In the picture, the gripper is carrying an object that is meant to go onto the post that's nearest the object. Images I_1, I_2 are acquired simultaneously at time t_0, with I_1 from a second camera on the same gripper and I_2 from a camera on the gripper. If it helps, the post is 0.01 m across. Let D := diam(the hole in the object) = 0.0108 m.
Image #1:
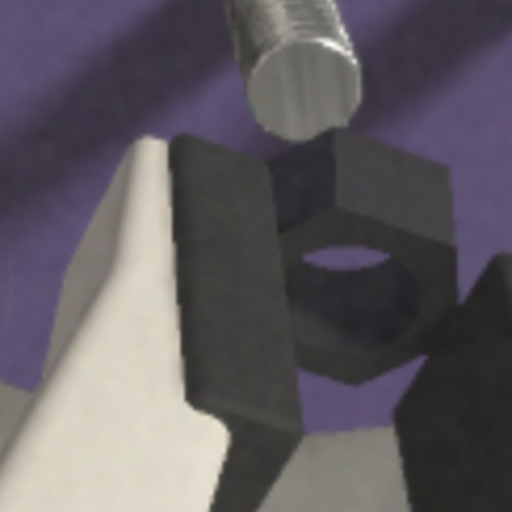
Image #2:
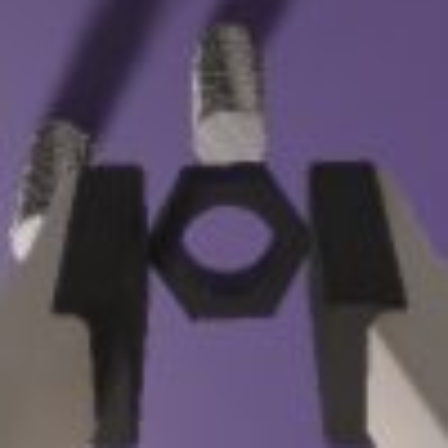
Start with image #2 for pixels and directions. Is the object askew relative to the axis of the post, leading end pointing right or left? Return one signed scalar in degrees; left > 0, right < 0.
0.6
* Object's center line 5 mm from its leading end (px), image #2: [227, 241]
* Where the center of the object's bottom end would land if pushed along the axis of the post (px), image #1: [308, 98]
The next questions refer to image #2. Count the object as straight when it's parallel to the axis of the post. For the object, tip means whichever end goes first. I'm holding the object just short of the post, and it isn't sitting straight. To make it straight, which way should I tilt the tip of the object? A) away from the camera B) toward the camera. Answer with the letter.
B
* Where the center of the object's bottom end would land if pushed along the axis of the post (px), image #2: [225, 138]
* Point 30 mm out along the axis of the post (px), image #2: [232, 281]
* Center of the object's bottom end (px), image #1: [345, 217]
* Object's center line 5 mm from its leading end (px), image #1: [345, 265]
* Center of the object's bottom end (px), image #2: [226, 227]
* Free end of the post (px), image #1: [305, 91]
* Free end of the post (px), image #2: [229, 141]
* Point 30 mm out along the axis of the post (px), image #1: [361, 279]
